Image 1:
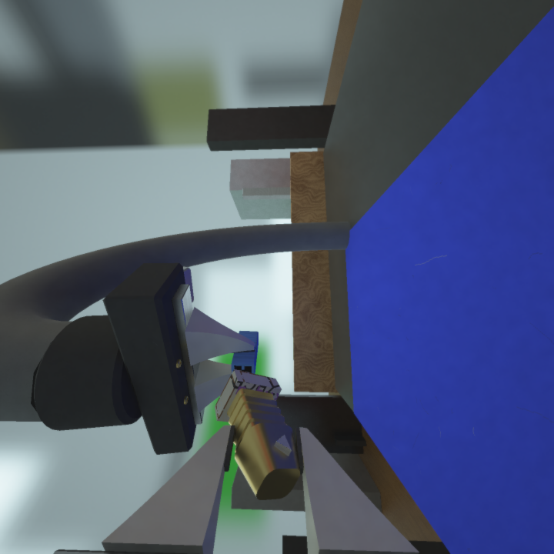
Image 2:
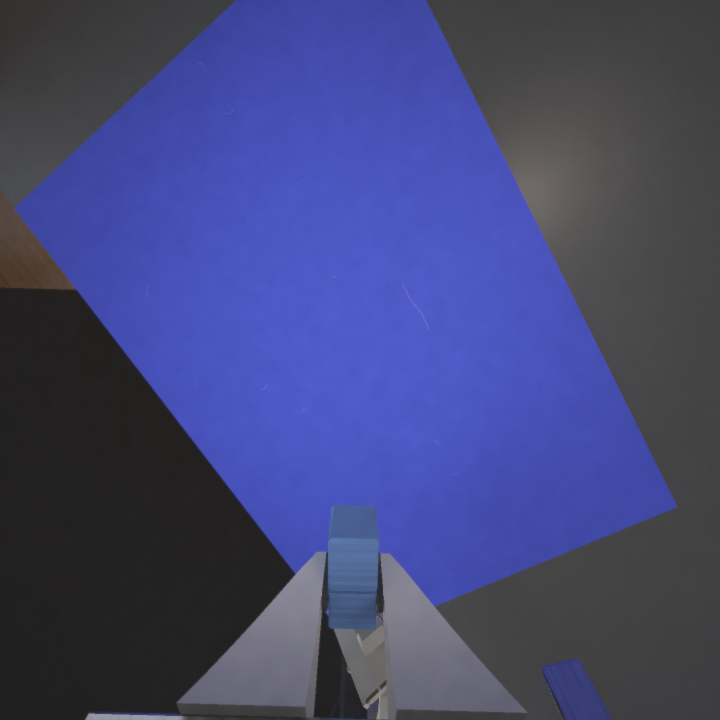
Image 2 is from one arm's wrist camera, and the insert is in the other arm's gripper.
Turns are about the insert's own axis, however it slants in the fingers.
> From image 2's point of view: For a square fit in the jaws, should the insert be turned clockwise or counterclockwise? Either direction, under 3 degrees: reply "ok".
Clockwise
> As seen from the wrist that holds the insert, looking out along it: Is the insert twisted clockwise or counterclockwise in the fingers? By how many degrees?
Clockwise, 27 degrees
